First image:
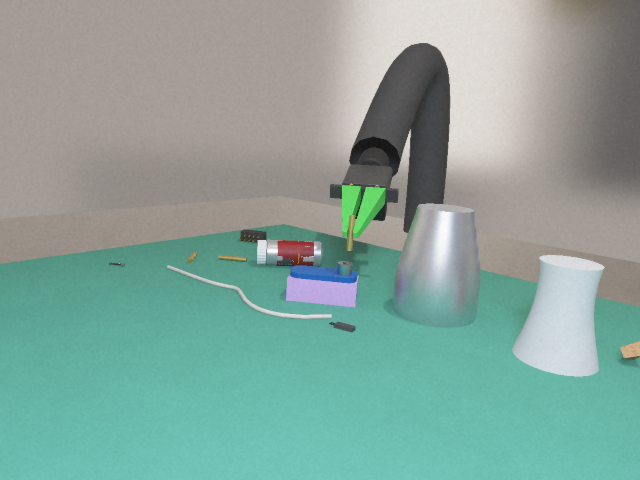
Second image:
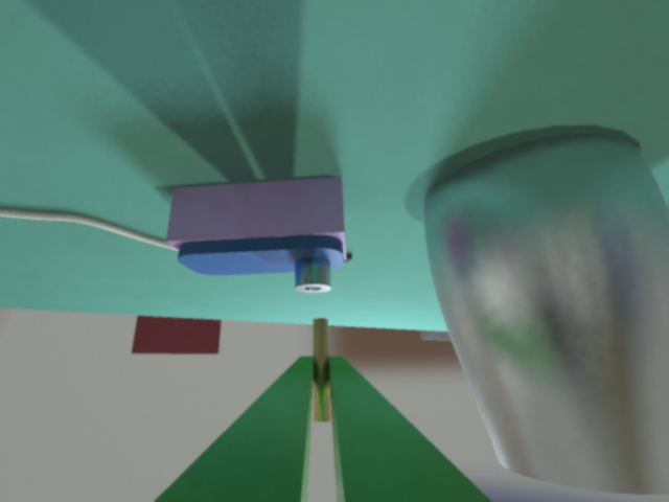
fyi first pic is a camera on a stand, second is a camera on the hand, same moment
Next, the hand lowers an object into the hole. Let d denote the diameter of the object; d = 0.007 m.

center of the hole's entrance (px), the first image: (345, 263)
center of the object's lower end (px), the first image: (349, 250)
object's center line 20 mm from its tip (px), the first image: (350, 233)
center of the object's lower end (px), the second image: (320, 319)
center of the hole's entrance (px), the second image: (312, 288)
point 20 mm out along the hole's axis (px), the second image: (313, 331)
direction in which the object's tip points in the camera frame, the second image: [-0.02, -0.91, 0.41]
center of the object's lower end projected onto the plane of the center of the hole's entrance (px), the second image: (319, 287)
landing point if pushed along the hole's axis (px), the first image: (348, 262)
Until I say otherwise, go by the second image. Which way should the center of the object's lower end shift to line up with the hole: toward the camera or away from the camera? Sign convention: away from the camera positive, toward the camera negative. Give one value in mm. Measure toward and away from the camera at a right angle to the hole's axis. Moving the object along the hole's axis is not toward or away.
+2.2
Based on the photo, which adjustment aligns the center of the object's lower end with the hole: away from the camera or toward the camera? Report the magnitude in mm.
2.2 mm away
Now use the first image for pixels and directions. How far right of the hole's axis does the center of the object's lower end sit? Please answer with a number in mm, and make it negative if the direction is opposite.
+3.6
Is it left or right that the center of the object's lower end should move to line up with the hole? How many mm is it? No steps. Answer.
3.6 mm left
